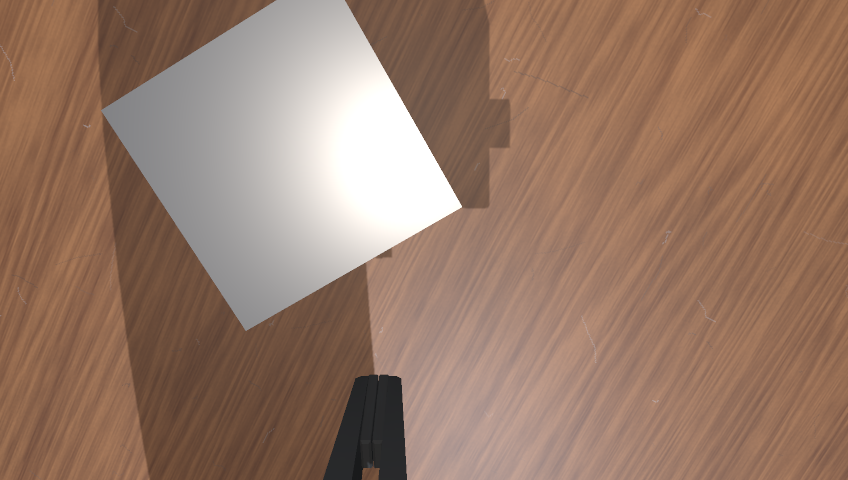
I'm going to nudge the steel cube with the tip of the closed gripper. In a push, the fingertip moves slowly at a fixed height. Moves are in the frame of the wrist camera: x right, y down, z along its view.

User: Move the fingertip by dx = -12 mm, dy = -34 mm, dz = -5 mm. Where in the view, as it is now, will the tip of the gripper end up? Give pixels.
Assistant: (324, 240)

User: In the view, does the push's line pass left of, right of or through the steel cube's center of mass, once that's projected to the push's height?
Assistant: Through it

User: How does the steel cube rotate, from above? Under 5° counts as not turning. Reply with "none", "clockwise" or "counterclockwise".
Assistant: none

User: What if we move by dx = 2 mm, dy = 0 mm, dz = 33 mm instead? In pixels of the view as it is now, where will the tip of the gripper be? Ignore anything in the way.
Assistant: (396, 355)

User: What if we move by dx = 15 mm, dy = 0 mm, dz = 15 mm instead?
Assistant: (440, 370)
